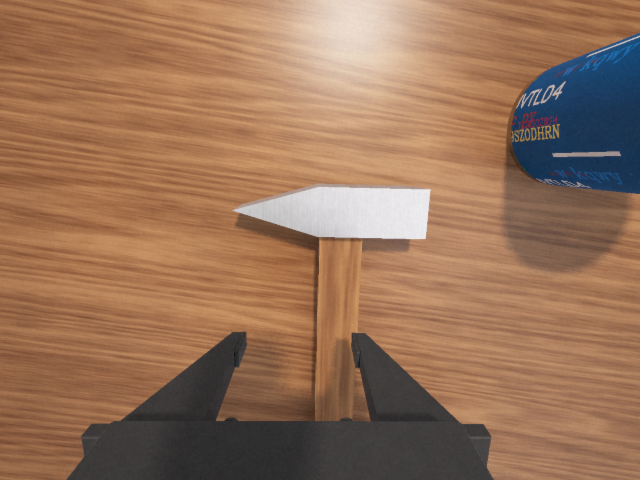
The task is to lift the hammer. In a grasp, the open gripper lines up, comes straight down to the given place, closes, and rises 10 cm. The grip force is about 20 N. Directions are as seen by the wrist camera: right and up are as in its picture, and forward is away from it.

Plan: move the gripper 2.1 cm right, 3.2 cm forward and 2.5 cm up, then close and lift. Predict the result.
The fingers miss it, and close on air.

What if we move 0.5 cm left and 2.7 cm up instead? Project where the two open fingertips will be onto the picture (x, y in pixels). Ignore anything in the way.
[237, 285] and [342, 287]

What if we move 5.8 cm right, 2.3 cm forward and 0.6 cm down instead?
[354, 338] and [446, 338]

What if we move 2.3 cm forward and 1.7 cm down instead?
[255, 357] and [347, 357]

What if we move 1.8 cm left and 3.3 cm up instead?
[212, 275] and [317, 276]
